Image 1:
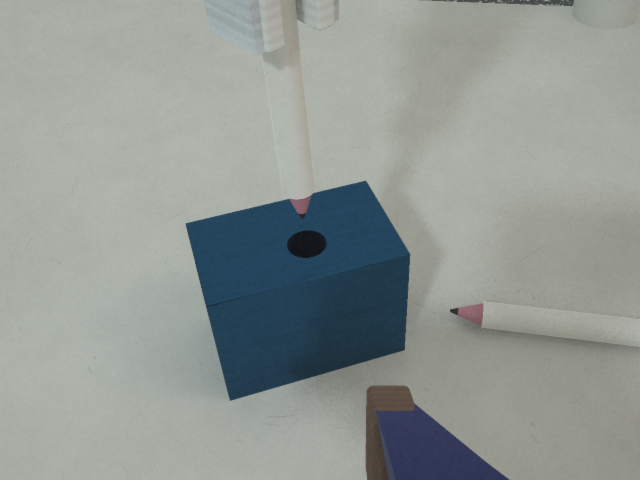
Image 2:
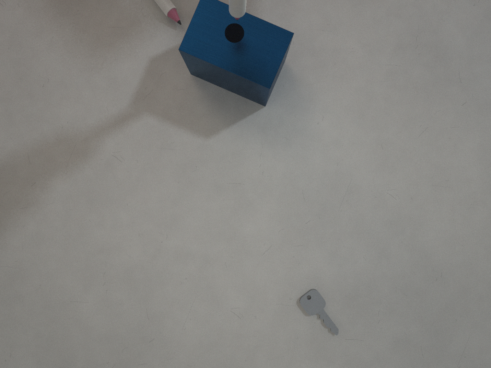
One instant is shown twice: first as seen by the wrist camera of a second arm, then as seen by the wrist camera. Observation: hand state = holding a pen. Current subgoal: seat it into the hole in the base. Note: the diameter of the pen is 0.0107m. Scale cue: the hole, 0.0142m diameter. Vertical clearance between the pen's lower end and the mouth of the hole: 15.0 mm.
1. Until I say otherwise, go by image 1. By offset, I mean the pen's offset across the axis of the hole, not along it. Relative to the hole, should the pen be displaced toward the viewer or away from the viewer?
Away from the viewer
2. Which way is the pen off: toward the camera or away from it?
Toward the camera, 3.1 mm.
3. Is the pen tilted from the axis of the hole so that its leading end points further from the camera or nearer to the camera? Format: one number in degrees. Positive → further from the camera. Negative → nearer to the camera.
1.2
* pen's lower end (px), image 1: (302, 217)
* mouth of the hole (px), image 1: (306, 243)
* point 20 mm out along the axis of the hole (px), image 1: (302, 200)
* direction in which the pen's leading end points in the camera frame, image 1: [0.08, 0.71, 0.70]
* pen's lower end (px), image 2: (237, 19)
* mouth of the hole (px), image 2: (234, 32)
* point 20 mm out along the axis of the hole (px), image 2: (233, 19)
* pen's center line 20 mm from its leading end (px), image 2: (237, 3)
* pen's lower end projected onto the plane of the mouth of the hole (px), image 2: (237, 30)
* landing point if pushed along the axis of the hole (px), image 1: (305, 250)
